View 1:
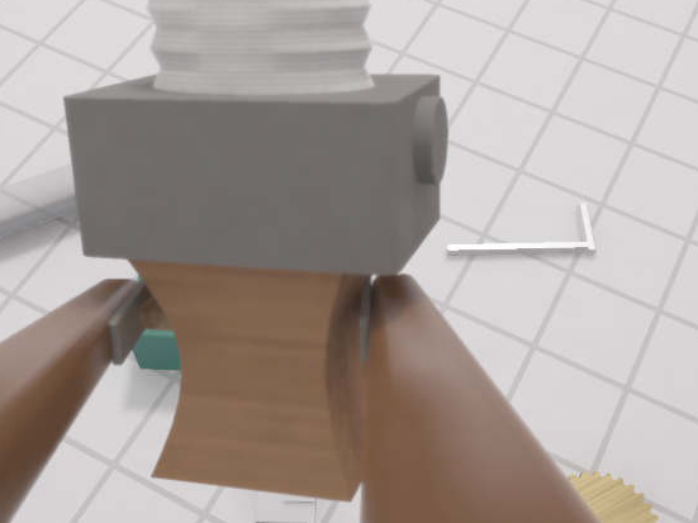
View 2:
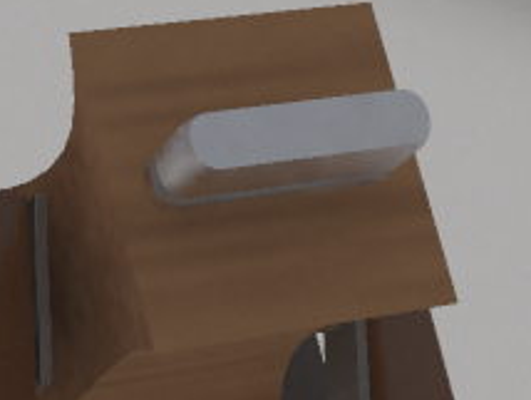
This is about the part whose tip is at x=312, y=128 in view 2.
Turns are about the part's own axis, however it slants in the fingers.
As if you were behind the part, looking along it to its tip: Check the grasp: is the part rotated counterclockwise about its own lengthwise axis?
No
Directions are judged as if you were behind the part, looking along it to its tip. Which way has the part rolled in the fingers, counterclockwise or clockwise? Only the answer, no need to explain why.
Clockwise
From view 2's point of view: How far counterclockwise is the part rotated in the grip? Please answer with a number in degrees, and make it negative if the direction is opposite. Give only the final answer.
14
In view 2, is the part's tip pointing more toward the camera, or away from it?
Toward
